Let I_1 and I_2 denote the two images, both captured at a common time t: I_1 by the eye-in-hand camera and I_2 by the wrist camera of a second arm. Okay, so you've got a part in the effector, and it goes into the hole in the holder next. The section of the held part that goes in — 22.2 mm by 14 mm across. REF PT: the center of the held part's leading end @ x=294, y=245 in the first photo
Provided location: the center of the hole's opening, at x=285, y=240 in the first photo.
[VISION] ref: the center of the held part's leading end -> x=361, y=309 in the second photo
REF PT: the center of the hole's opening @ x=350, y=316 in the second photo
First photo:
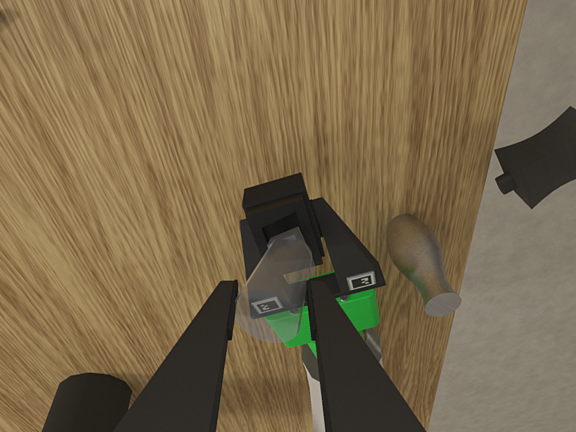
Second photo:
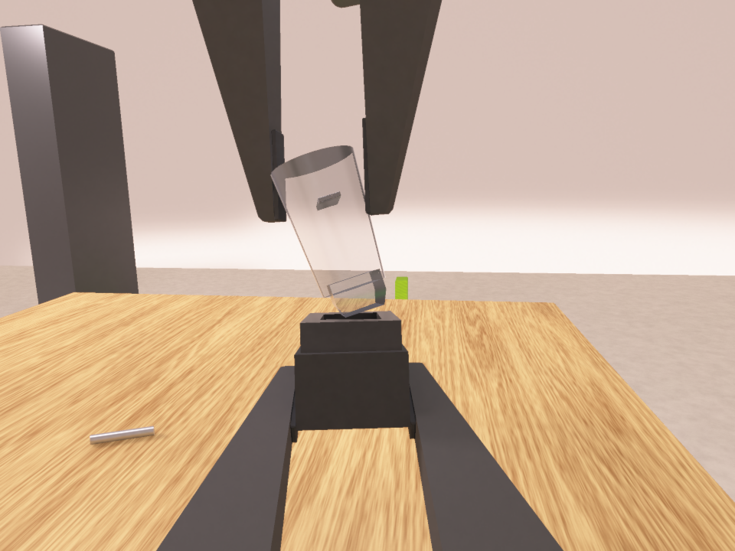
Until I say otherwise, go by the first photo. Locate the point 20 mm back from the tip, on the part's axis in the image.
x=283, y=273
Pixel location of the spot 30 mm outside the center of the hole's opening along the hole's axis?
x=288, y=280
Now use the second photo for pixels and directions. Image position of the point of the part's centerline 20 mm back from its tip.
x=339, y=244
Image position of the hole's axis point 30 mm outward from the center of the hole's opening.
x=348, y=214
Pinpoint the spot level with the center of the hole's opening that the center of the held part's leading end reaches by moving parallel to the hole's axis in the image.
x=361, y=316
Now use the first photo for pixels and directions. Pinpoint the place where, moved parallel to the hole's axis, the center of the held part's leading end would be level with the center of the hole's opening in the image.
x=294, y=242
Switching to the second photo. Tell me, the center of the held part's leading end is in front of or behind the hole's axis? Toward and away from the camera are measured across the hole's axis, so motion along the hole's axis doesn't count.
in front
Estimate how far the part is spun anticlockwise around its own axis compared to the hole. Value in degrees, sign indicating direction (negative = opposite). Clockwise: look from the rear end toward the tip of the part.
6
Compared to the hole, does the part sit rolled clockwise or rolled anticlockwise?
anticlockwise
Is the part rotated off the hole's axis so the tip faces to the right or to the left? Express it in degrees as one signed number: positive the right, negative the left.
17
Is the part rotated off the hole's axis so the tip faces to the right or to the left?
right
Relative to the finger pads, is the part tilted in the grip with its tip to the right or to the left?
right
